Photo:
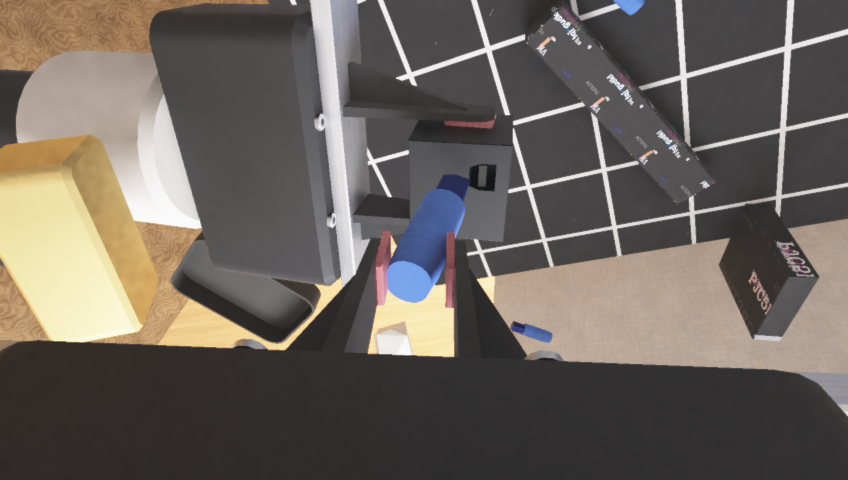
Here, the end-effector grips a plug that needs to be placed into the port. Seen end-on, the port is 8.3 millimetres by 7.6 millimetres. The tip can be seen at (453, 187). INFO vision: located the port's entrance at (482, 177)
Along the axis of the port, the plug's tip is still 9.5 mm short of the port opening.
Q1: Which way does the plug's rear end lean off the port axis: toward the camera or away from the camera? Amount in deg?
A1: Away, 4°

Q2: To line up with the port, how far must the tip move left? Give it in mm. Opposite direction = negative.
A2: -7

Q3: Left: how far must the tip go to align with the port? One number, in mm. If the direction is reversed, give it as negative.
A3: -7

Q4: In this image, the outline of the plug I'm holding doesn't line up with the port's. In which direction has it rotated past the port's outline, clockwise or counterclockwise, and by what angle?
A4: Clockwise, 14°.

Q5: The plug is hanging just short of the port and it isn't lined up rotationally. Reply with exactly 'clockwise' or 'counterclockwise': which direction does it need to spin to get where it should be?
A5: counterclockwise

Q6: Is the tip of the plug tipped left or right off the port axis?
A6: Right

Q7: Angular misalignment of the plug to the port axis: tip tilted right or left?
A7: Right
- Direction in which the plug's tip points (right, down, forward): [0.29, -0.56, 0.78]
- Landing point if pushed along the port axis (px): (457, 173)
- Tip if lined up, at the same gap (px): (480, 191)
